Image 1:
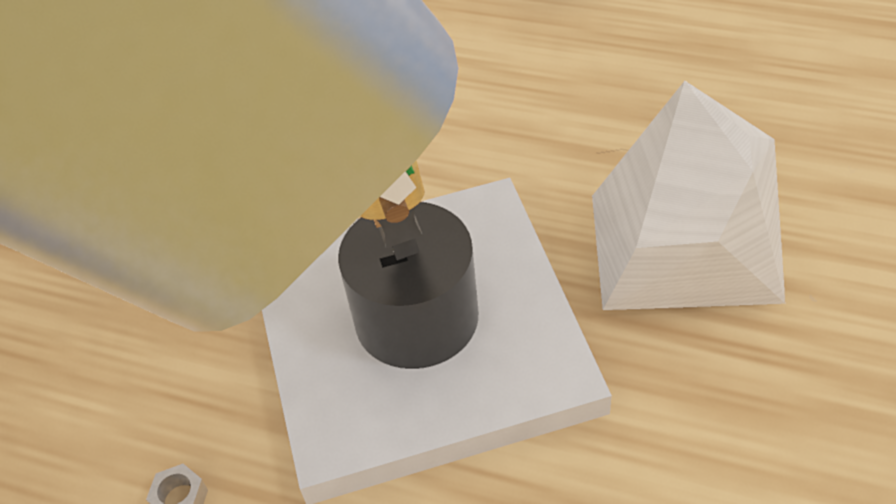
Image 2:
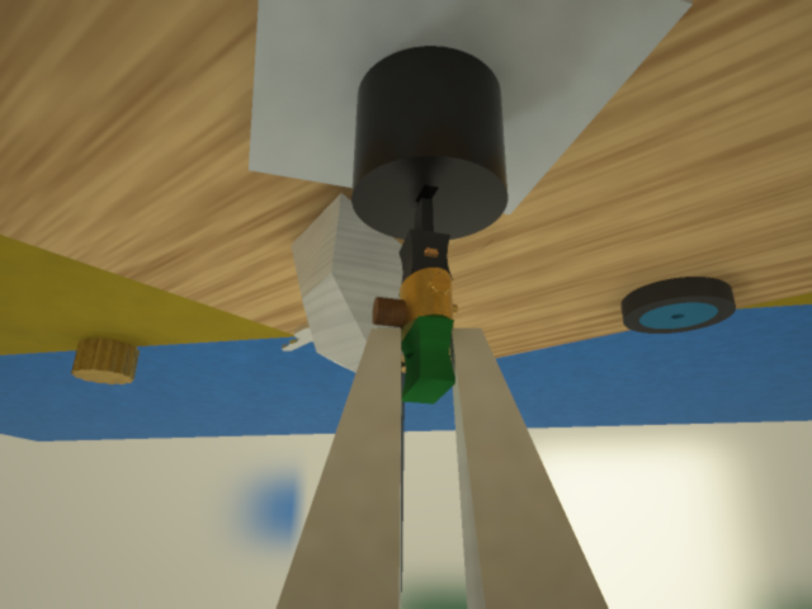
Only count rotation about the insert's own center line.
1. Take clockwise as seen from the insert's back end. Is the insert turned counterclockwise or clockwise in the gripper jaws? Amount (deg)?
15.0 degrees clockwise
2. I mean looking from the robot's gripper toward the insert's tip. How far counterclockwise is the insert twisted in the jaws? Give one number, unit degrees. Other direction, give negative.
-15.0
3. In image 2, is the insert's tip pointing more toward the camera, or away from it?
Away
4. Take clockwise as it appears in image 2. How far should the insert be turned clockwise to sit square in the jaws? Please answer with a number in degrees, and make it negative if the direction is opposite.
-15.0
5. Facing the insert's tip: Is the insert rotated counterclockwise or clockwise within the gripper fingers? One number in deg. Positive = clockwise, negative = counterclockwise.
-15.0
